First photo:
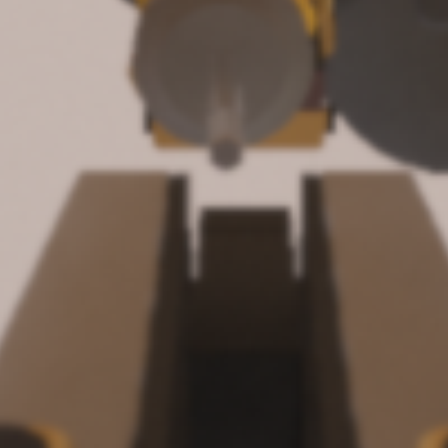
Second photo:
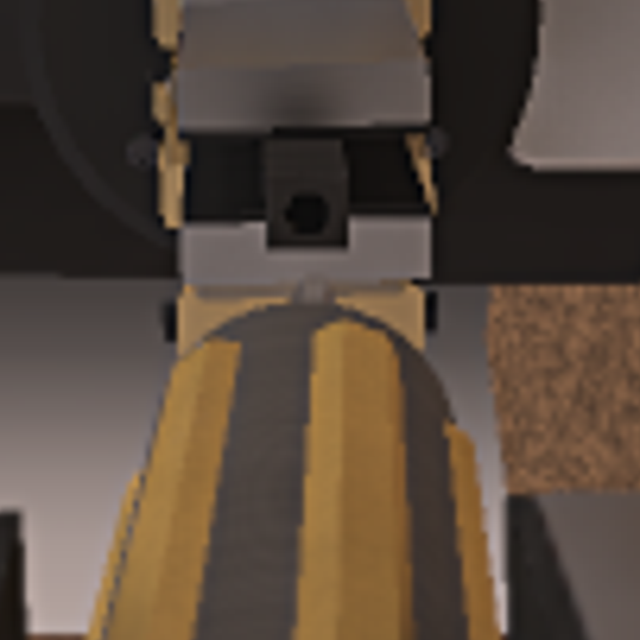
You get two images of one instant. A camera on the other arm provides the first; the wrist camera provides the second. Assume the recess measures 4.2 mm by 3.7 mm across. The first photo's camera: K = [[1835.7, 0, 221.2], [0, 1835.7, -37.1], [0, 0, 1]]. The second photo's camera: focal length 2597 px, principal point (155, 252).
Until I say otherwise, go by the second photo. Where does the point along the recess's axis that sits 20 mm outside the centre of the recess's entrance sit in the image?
(314, 265)
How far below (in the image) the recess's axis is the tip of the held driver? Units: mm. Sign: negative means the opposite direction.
1.6
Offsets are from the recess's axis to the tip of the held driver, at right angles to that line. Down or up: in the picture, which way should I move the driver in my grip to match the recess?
up
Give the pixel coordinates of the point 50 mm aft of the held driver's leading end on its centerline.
(300, 512)
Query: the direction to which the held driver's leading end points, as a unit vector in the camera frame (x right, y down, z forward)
[0.08, -0.24, 0.97]
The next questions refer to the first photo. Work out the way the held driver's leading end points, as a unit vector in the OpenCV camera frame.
[0.01, 0.15, -0.99]
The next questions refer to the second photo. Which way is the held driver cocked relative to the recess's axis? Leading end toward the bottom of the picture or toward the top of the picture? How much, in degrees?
Up, 1°
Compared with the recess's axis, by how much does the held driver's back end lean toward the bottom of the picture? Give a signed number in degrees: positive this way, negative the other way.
1
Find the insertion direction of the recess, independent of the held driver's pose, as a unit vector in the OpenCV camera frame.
[0.03, -0.22, 0.98]
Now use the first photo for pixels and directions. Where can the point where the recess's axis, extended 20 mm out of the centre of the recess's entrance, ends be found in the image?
(245, 164)
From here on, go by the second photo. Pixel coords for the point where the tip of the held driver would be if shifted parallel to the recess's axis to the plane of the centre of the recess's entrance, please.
(306, 231)
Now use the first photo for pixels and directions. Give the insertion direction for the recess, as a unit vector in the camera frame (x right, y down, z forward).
[-0.01, 0.20, -0.98]
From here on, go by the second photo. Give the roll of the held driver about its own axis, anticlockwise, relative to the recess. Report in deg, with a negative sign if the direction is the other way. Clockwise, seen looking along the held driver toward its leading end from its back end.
0
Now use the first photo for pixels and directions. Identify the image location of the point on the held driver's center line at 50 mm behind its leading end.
(221, 38)
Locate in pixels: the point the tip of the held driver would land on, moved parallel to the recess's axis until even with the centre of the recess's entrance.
(223, 252)
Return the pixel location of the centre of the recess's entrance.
(245, 251)
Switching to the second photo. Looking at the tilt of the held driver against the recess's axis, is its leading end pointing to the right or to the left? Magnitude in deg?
Right, 3°
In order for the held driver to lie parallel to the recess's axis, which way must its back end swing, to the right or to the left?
Right
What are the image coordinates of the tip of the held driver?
(314, 294)
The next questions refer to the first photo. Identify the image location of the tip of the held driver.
(226, 154)
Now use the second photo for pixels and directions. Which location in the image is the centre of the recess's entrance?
(307, 213)
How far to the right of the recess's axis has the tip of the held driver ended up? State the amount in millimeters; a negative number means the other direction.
-0.1
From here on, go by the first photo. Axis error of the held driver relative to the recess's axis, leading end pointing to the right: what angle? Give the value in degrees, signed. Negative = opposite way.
1
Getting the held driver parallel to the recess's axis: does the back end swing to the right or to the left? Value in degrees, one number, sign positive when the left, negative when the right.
-1
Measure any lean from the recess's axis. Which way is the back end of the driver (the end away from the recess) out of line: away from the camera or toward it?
Away from the camera
